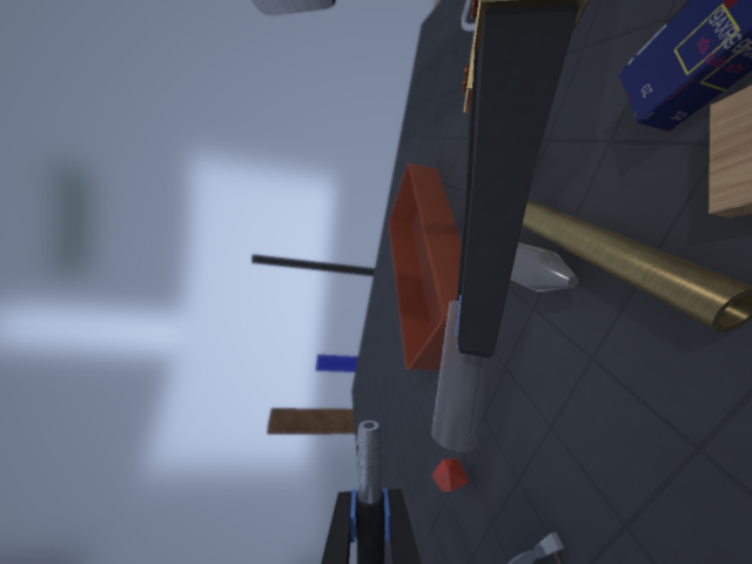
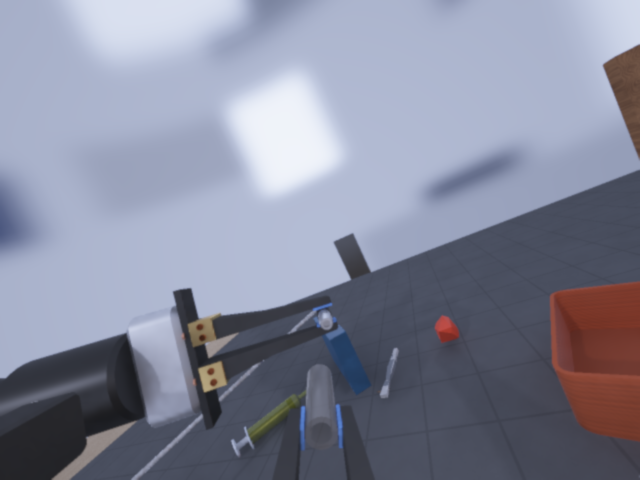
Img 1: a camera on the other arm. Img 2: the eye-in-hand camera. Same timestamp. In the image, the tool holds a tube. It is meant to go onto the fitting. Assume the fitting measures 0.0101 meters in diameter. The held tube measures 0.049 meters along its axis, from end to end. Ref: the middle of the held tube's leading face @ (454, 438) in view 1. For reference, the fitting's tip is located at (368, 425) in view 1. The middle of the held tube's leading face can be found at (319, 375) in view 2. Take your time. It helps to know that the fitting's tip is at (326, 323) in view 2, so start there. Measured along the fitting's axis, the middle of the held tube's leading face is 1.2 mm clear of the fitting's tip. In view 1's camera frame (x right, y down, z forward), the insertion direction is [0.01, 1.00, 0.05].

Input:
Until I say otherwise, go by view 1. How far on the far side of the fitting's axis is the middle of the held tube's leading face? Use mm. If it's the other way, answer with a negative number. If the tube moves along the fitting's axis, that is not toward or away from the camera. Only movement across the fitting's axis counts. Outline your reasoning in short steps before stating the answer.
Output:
View 1: leading end at (454, 438), fitting at (368, 425)
View 2: leading end at (319, 375), fitting at (326, 323)
Let g be the gap along the axis, d the offset away from view 1's camera, and s the offset to the right in view 1
s ≈ 32.2 mm
In view 1 it looks -5.3 mm out along the axis: 0.89 g + 0.45 d - 0.06 s = -5.3
In view 2 it looks -13.7 mm across the axis (right is positive): 0.99 d - 0.13 s = -13.7
Solving: g = 1.1 mm, d = -9.6 mm
Answer: -9.6
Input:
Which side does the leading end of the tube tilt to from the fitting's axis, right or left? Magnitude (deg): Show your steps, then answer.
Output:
Leading end at (454, 438)
30 mm back along its center line: (465, 358)
If it were straight, that would be at (454, 356)
The difference has a component of 11.1 px right
At about 2.88 px/mm, that's 11.1 / 2.88 = 3.9 mm
Its back end leans asin(3.9 / 30) = 7° that way, so its leading end points left
Answer: 7° left
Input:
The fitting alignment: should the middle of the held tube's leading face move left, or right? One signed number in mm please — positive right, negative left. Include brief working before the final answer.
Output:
Leading end at (454, 438), fitting at (368, 425)
Gap along the axis ≈ 1.2 mm
Pushed straight on, it lands at (454, 441)
Its miss has a component of 84.8 px right
Scale that way ≈ 2.63 px/mm
Offset = 84.8 / 2.63 = 32.2 mm
Answer: -32.2
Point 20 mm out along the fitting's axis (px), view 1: (368, 376)
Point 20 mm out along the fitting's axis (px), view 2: (328, 330)
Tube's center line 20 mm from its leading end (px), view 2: (320, 394)
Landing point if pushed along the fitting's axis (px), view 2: (319, 375)
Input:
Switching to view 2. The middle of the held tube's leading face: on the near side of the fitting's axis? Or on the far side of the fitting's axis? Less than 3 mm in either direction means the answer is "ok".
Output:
Far side
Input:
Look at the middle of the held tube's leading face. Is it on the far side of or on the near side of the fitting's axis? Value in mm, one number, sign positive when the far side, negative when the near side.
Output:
32.2
